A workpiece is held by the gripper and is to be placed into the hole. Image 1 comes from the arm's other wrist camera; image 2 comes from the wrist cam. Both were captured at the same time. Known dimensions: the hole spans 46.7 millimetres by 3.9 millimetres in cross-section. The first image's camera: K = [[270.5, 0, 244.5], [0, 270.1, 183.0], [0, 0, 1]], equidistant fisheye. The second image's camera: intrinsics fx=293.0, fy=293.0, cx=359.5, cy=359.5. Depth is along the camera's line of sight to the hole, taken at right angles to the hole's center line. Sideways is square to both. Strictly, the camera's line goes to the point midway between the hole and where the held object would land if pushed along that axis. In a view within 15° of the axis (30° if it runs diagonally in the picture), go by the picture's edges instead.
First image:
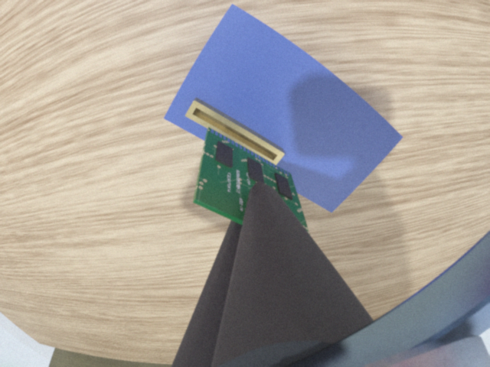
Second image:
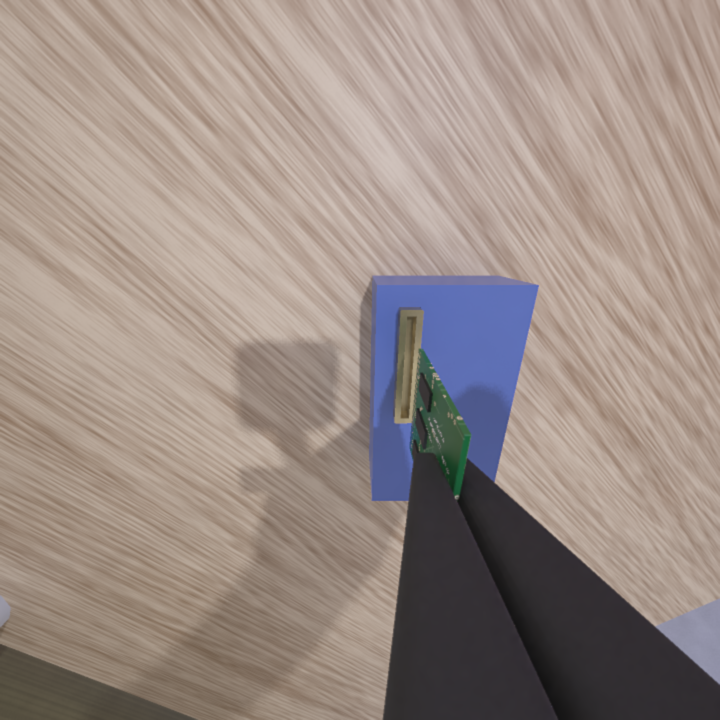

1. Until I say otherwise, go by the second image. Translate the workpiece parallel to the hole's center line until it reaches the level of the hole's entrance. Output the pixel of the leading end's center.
(409, 386)
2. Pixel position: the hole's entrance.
(408, 371)
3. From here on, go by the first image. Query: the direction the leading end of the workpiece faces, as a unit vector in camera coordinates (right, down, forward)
[-0.04, -0.58, 0.82]
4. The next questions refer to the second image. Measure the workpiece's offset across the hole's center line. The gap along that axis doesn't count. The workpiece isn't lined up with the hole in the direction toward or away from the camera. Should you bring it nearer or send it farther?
Nearer
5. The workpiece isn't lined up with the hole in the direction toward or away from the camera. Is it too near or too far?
Too far
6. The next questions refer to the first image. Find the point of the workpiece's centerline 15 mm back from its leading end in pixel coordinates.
(253, 170)
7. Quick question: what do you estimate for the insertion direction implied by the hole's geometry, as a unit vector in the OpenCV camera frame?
[-0.01, -0.56, 0.83]
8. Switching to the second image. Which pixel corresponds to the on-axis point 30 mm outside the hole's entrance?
(423, 408)
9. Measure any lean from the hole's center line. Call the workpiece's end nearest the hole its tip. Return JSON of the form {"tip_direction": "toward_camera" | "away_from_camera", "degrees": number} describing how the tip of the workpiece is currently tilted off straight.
{"tip_direction": "toward_camera", "degrees": 2}
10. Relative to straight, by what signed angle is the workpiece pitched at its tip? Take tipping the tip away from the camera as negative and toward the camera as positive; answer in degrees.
+2°
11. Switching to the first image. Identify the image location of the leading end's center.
(251, 152)
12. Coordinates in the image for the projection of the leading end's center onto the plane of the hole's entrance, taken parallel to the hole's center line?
(250, 140)
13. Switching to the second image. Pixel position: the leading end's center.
(415, 401)
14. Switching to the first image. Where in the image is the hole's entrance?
(236, 134)
